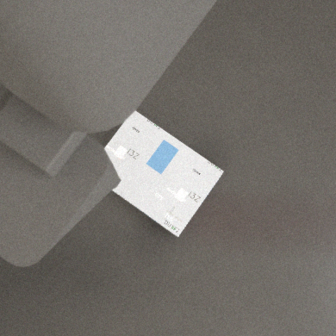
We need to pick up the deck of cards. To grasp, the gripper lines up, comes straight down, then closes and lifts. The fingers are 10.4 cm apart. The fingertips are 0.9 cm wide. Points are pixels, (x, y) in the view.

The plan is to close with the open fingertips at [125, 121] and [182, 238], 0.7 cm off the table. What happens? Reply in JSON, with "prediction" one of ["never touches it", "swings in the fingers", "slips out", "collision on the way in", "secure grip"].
{"prediction": "secure grip"}
